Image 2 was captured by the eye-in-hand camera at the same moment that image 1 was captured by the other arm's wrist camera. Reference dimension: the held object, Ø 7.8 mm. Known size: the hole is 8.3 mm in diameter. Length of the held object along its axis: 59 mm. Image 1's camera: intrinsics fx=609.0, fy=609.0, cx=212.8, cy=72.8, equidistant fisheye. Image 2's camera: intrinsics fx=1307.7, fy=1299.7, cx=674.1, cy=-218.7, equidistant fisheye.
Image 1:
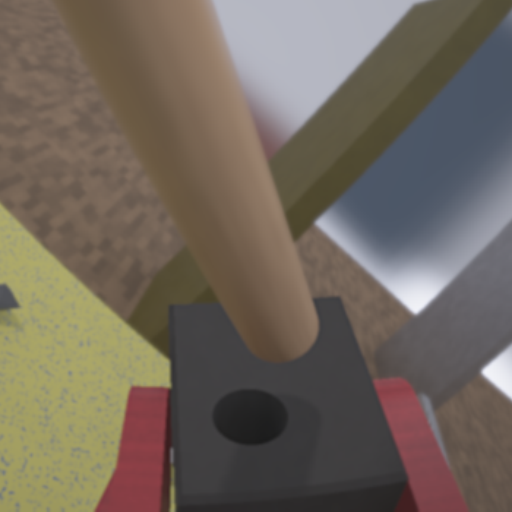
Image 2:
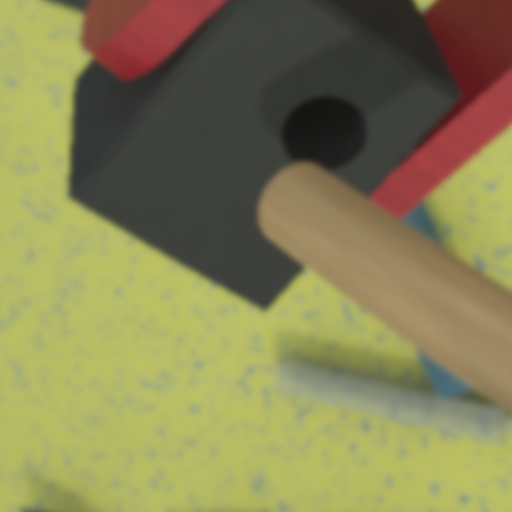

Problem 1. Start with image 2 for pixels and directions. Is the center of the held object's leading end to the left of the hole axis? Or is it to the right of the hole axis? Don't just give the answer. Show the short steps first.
Tip at [290, 199], hole at [324, 134]
Gap along the axis ≈ 10.0 mm
Pushed straight in, it lands at [276, 141]
Its miss has a component of 48.1 px to the left
Scale that way ≈ 10.57 px/mm
Offset = 48.1 / 10.57 = 4.6 mm
Answer: Left
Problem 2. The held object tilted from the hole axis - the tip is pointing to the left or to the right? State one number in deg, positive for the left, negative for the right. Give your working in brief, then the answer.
Tip at [290, 199]
20 mm back along its center line: [437, 302]
If it were straight, that would be at [326, 342]
The difference has a component of 119.3 px to the right
At about 13.2 px/mm, that's 119.3 / 13.2 = 9.0 mm
Its rear end leans asin(9.0 / 20) = 27° that way, so its tip points to the left
Answer: 27
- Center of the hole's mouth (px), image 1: [250, 416]
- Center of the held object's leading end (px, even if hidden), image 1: [282, 331]
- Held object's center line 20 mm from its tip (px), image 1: [235, 229]
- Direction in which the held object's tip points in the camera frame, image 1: [0.27, 0.73, 0.63]
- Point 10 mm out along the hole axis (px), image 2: [341, 191]
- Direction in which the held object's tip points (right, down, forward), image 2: [-0.76, -0.18, 0.63]
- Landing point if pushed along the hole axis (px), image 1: [274, 392]
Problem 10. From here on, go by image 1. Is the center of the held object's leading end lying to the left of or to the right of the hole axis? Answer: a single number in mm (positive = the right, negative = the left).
2.4
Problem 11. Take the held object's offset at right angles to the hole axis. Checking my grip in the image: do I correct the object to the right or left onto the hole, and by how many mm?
Left, 2.4 mm
